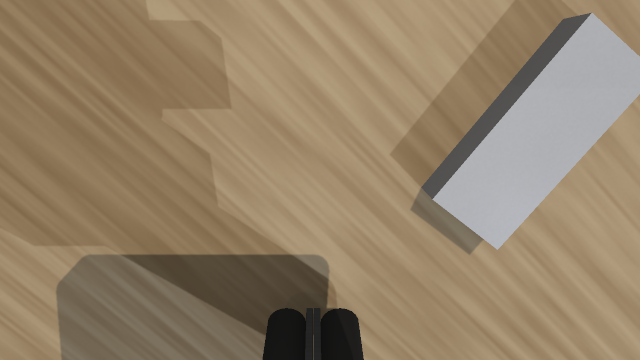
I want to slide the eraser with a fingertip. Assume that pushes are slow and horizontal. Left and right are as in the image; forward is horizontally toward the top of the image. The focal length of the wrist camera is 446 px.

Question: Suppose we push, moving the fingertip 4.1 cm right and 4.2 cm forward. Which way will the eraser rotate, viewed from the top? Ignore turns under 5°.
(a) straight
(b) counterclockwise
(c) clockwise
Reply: a

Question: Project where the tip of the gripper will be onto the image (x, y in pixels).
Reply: (478, 182)
